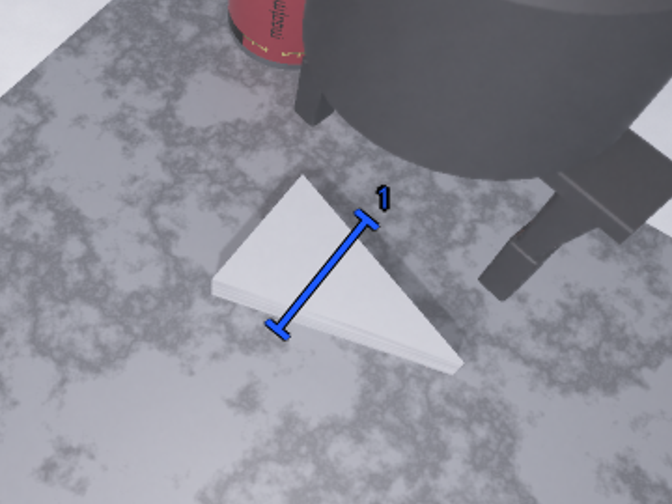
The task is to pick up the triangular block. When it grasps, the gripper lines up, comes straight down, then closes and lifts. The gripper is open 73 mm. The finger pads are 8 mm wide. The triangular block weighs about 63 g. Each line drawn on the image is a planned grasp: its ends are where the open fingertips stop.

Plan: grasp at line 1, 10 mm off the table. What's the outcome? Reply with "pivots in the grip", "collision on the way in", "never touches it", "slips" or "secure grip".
secure grip
